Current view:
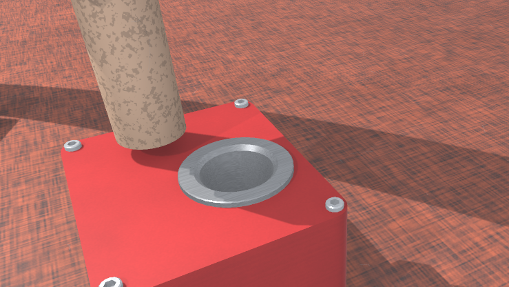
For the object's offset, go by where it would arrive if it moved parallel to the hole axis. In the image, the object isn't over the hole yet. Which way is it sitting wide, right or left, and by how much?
Left, 31 mm
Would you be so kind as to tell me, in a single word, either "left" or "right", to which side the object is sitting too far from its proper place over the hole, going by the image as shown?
left
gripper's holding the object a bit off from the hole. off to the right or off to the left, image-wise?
to the left
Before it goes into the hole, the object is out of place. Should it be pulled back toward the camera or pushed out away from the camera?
Pulled back
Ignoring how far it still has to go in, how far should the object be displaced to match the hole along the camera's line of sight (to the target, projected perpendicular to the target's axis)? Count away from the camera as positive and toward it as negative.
-32 mm
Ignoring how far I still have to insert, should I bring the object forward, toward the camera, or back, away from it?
I should bring it forward.
